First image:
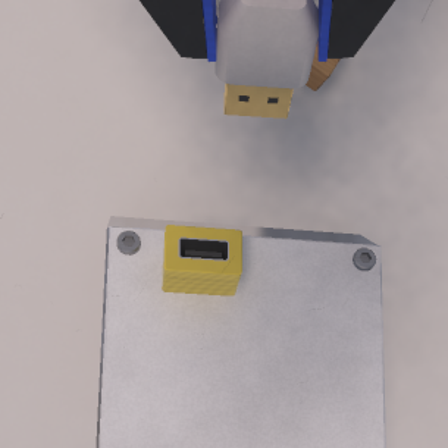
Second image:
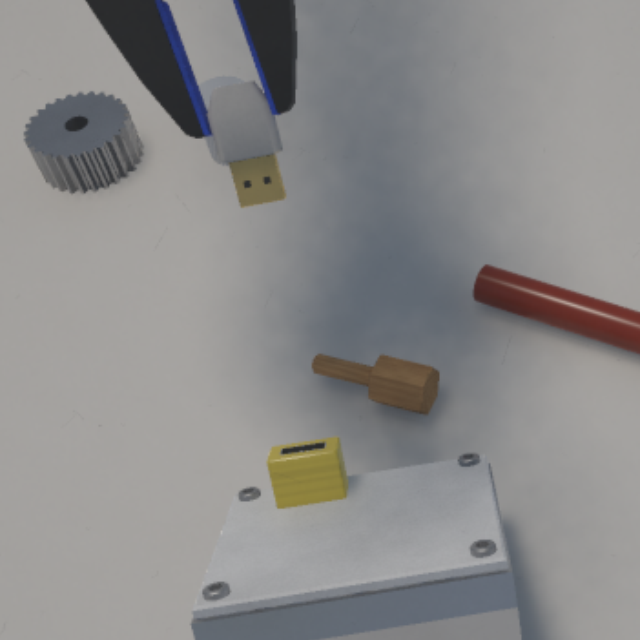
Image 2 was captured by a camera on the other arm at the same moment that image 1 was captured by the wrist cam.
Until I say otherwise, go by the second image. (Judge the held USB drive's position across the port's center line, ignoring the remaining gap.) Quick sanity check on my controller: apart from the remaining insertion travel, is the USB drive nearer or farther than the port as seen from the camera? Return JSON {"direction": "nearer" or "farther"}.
{"direction": "nearer"}

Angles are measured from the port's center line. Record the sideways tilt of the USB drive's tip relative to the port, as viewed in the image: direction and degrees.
Right, 3°

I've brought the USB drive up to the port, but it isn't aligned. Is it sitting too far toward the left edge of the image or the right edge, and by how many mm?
The right edge, 3 mm

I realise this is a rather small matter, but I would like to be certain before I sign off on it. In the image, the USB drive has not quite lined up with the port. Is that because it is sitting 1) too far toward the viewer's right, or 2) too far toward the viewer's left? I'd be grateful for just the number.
1

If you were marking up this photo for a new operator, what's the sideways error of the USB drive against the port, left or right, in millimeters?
Right, 3 mm
